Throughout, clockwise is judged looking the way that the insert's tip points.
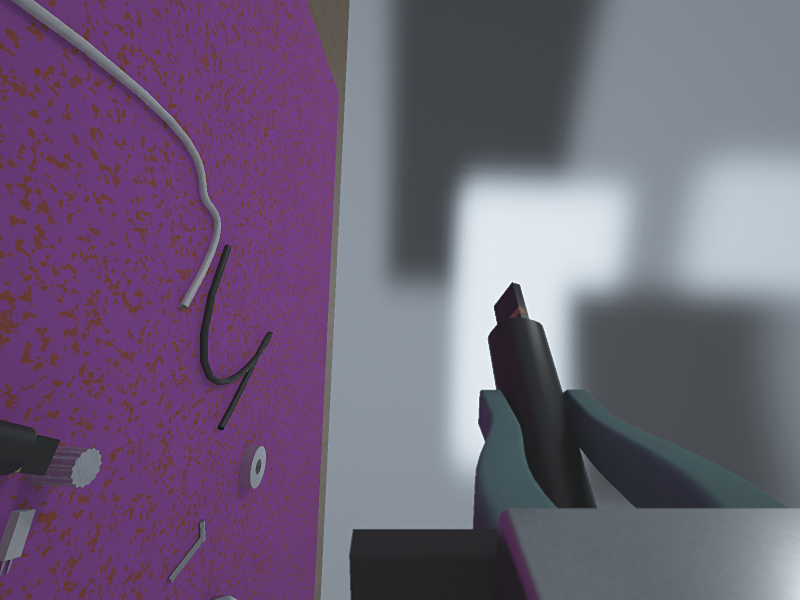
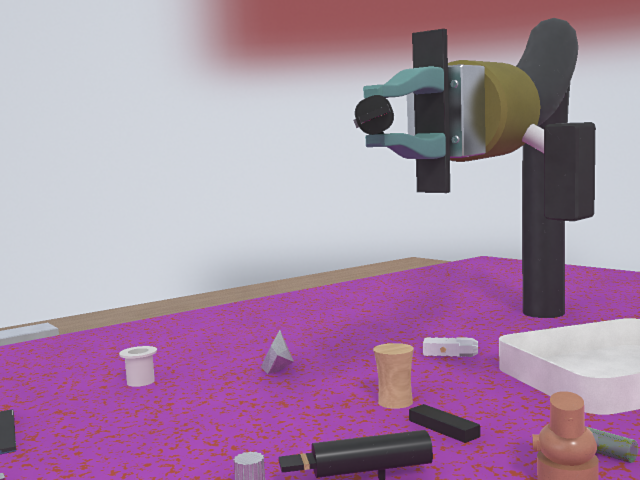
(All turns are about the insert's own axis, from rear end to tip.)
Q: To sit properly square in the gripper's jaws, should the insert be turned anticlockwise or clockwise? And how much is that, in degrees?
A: anticlockwise, 19°
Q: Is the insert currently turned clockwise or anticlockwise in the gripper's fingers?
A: clockwise
